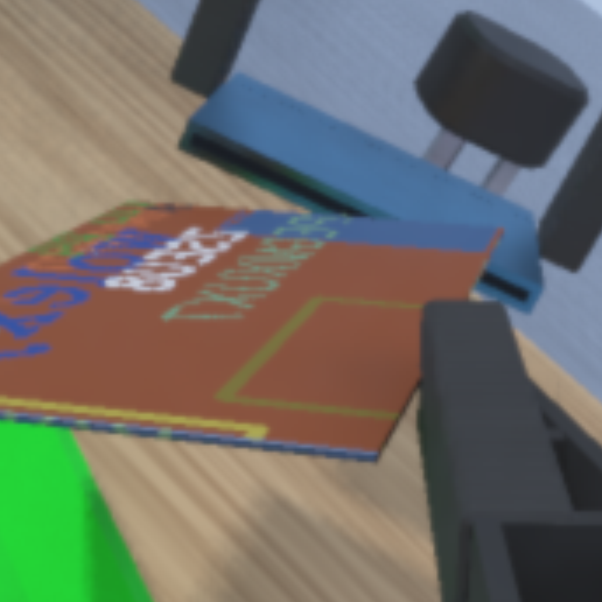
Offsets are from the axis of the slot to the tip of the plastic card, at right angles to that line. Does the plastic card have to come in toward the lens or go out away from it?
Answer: out
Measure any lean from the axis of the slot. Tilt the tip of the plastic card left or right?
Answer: Left
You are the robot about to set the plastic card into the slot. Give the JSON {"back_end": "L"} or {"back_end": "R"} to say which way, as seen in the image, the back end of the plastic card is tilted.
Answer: {"back_end": "L"}
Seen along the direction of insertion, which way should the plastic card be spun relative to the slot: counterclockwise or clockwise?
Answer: It should be spun clockwise.
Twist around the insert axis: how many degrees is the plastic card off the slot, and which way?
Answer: 23.9°, counterclockwise
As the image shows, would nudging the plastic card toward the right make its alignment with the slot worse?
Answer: No
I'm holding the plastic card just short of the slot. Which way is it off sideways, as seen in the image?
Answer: Left.
